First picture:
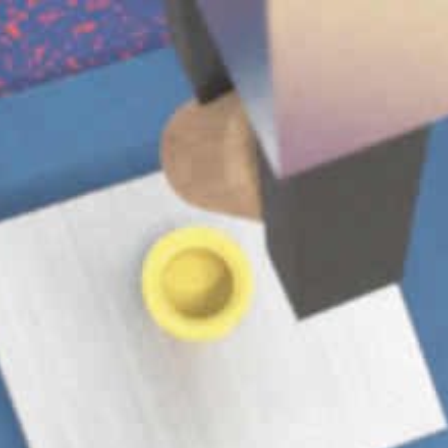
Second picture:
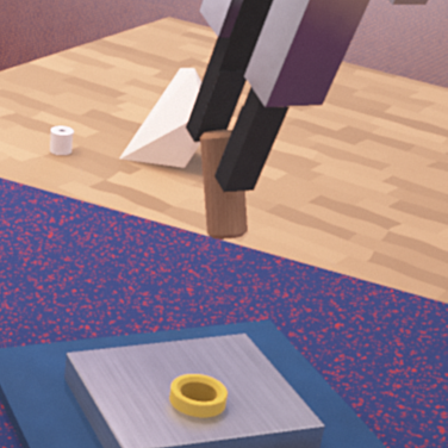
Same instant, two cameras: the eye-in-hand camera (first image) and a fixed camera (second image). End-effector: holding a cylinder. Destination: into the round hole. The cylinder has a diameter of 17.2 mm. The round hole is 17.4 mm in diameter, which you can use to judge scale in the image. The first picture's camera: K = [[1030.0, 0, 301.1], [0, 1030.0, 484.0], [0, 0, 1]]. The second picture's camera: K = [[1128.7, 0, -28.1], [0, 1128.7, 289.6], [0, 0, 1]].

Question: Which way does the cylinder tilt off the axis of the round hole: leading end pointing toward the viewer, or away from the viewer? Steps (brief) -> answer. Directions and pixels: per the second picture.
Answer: If it were straight, the cylinder would be seen about 65° from end-on
It's seen about 81° from end-on
Its tail end leans 81 - 65 = 16° away from the viewer, so its leading end points toward the viewer
So: Toward
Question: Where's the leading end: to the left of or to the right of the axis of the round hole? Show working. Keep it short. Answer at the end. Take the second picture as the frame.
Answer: Leading end at (227, 236), round hole at (199, 388)
Gap along the axis ≈ 81.6 mm
Pushed straight in, it lands at (202, 392)
Its miss has a component of 3.7 px to the right
Scale that way ≈ 2.19 px/mm
Offset = 3.7 / 2.19 = 1.7 mm
So: Right
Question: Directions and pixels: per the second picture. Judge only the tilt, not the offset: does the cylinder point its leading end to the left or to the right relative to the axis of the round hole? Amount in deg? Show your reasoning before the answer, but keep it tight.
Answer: Leading end at (227, 236)
30 mm back along its center line: (222, 167)
If it were straight, that would be at (238, 172)
The difference has a component of 15.9 px to the left
At about 2.42 px/mm, that's 15.9 / 2.42 = 6.6 mm
Its tail end leans asin(6.6 / 30) = 13° that way, so its leading end points to the right
So: 13 deg right
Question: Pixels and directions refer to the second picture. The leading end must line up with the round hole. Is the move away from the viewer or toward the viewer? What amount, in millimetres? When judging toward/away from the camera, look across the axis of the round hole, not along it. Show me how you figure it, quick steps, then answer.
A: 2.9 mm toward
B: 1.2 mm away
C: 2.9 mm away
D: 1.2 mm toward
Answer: Leading end at (227, 236), round hole at (199, 388)
Gap along the axis ≈ 81.6 mm
Pushed straight in, it lands at (202, 392)
Its miss has a component of 3.4 px toward the viewer
Scale that way ≈ 1.18 px/mm
Offset = 3.4 / 1.18 = 2.9 mm
So: C
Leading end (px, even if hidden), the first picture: (212, 154)
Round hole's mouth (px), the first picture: (198, 281)
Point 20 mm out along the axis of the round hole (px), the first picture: (202, 262)
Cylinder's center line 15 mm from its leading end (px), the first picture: (235, 154)
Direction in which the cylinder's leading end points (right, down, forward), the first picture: [-0.31, -0.29, 0.91]
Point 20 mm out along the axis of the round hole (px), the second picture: (205, 352)
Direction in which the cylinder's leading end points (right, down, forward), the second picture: [0.11, 0.98, 0.19]
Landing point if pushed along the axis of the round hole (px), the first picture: (193, 268)
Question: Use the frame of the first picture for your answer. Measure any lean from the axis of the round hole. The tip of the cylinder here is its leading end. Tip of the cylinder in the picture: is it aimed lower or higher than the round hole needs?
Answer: higher
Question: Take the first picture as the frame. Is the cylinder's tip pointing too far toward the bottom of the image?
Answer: No
